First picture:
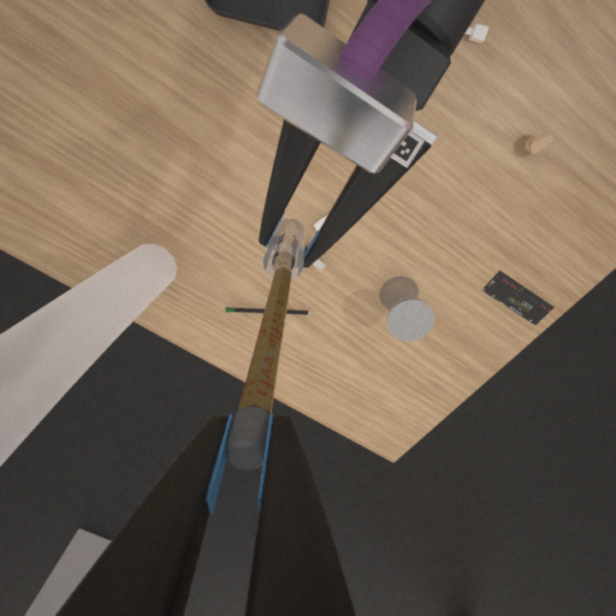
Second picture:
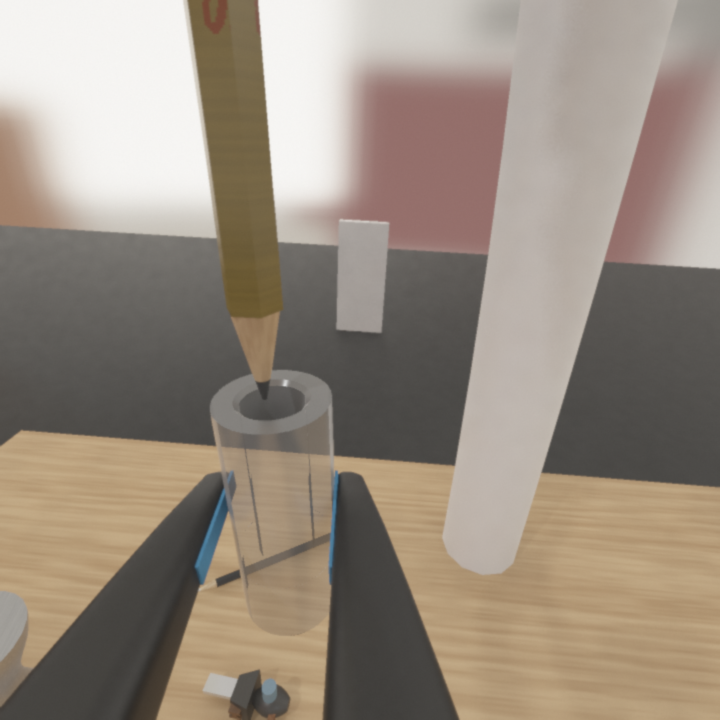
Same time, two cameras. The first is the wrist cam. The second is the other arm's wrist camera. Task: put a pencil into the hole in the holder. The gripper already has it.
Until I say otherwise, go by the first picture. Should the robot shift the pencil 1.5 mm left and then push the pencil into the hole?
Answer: Yes. It's already straight, so go ahead.
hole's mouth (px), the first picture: (283, 263)
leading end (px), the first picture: (285, 263)
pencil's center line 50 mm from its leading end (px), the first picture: (278, 298)
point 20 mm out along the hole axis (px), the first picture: (280, 275)
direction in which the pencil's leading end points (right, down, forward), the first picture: [0.02, -0.46, 0.89]
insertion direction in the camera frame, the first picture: [0.02, -0.46, 0.89]
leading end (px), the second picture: (264, 398)
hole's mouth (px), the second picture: (272, 398)
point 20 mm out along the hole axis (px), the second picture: (262, 308)
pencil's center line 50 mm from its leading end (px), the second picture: (234, 125)
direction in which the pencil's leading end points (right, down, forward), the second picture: [-0.01, 0.89, 0.45]
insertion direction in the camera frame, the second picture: [0.00, 0.89, 0.45]
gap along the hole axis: 0.4 mm
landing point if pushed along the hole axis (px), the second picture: (265, 400)
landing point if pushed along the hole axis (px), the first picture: (285, 263)
